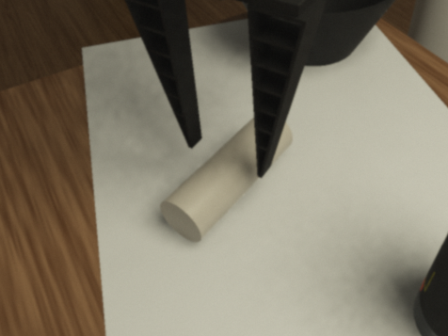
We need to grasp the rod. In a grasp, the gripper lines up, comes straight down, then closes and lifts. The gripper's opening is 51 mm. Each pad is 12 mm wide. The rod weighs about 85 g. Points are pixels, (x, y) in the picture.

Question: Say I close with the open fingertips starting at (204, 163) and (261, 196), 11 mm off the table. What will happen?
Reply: It's held firmly, and lifts cleanly.
